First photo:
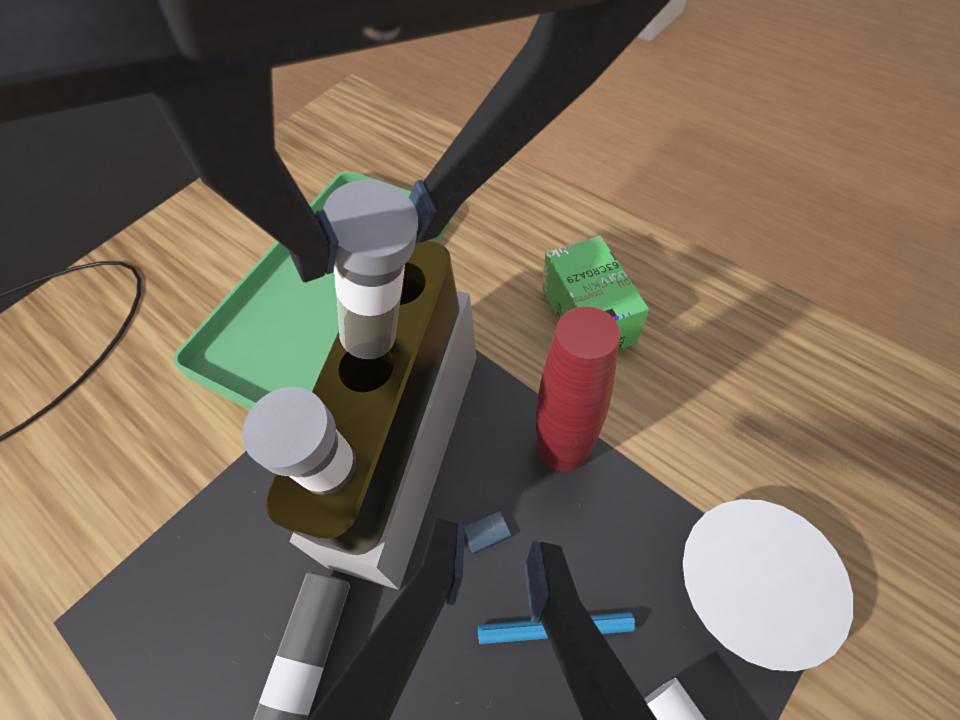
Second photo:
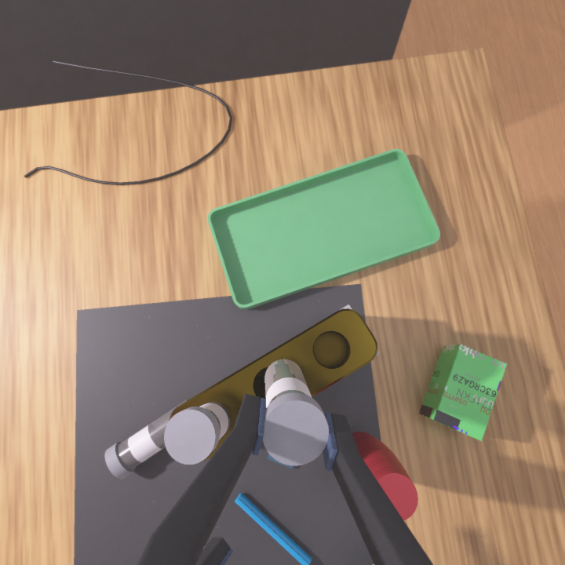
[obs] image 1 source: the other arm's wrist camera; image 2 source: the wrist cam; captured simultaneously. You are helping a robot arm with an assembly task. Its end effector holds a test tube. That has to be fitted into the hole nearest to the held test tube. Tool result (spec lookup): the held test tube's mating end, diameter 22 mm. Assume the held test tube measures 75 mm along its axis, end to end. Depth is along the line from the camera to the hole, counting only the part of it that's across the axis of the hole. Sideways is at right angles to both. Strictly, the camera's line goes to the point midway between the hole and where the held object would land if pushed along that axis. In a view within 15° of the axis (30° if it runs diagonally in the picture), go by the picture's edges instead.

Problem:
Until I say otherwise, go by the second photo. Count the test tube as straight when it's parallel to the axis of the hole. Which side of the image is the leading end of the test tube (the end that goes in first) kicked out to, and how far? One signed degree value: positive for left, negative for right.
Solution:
9°
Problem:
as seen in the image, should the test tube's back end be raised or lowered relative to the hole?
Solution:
it should be raised.
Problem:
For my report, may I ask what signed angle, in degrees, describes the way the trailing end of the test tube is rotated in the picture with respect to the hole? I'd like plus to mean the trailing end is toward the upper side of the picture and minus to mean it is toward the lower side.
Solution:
-12°
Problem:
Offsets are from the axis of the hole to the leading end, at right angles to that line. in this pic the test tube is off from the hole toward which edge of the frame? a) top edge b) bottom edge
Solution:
a
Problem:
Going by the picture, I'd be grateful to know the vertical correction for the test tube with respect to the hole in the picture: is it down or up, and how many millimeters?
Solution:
Down, 6 mm
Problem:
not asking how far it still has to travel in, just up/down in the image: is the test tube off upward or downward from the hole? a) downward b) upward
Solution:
b
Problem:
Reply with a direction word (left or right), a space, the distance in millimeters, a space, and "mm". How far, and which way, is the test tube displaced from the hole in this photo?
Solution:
right 8 mm
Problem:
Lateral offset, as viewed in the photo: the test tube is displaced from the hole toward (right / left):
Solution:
Right
